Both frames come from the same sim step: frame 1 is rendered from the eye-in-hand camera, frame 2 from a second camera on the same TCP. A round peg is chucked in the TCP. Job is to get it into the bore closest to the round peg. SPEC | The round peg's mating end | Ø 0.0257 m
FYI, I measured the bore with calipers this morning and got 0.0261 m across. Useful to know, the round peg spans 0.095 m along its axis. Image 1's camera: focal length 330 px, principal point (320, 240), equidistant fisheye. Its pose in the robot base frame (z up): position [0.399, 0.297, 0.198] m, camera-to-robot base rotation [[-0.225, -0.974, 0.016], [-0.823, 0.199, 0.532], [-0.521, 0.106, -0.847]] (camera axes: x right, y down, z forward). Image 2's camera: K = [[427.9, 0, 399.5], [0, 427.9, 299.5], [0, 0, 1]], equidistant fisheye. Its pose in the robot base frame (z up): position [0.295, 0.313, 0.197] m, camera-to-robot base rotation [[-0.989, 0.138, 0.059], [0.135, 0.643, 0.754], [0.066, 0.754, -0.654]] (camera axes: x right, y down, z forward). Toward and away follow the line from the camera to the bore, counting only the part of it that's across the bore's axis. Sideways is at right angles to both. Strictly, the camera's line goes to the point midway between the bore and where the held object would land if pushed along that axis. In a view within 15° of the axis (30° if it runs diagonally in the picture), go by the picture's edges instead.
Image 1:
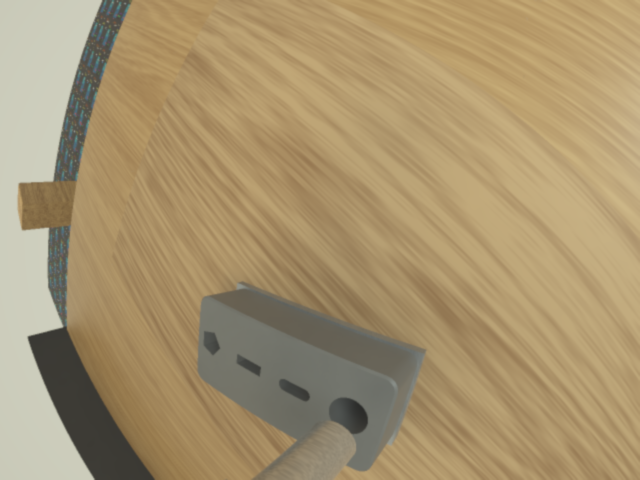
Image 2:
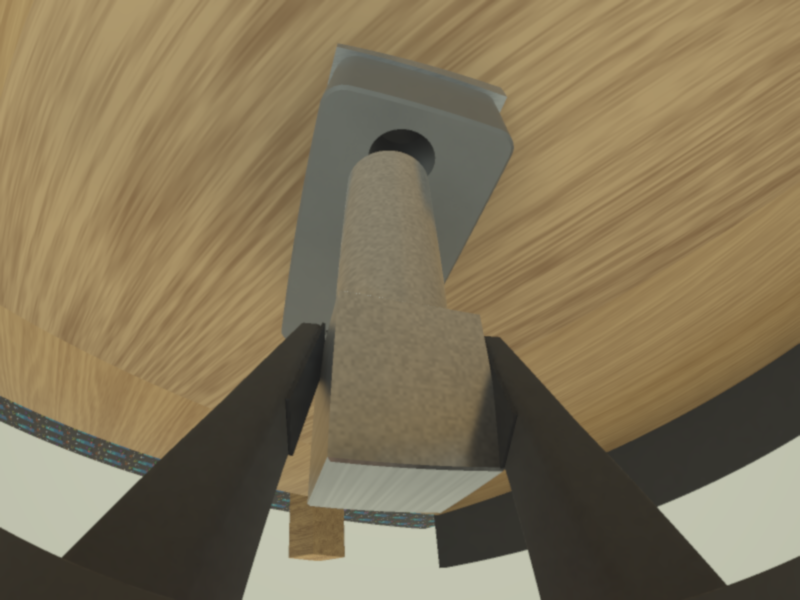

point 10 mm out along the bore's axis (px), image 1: (340, 424)
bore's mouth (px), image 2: (401, 158)
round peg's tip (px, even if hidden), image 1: (334, 439)
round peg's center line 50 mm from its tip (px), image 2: (390, 300)
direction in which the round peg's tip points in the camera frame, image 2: [-0.03, -0.75, 0.67]
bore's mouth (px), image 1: (347, 416)
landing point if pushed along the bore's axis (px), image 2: (390, 141)
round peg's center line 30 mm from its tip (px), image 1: (301, 473)
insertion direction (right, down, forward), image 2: [0.01, -0.74, 0.67]
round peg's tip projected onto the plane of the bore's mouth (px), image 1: (359, 412)
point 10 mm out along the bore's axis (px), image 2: (401, 171)
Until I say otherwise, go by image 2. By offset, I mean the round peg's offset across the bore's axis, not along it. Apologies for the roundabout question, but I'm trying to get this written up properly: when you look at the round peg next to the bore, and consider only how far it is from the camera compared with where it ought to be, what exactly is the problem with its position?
It's too close to the camera
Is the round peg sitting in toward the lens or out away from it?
in
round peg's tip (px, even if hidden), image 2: (388, 183)
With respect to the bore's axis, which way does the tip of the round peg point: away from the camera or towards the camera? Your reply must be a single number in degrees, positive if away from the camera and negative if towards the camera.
0
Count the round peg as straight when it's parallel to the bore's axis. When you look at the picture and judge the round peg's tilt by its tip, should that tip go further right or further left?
The tip should go further right.
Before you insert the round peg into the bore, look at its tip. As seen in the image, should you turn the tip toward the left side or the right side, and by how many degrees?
The right side, 2 degrees
